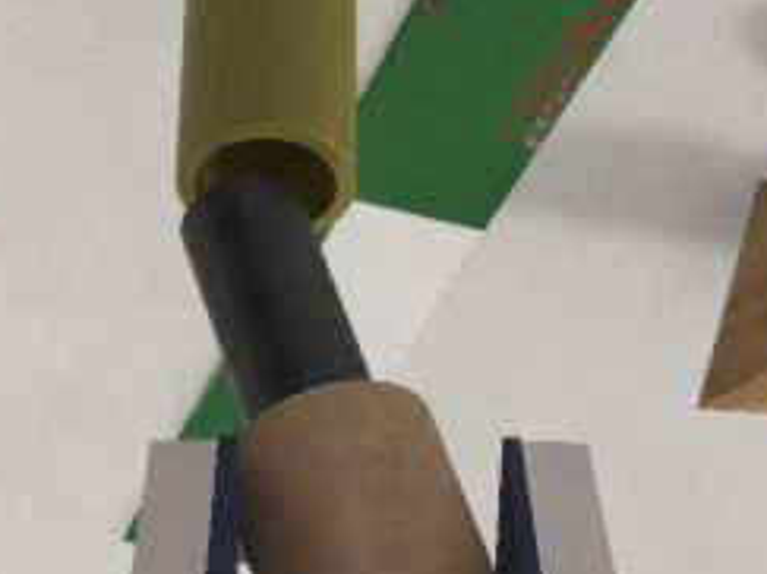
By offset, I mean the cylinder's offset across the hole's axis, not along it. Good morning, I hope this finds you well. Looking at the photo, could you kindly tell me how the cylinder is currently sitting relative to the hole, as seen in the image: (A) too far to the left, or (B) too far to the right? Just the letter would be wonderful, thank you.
A
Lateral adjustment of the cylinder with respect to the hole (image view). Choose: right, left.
Right
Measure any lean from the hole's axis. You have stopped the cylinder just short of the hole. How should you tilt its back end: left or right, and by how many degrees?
Left, 17°
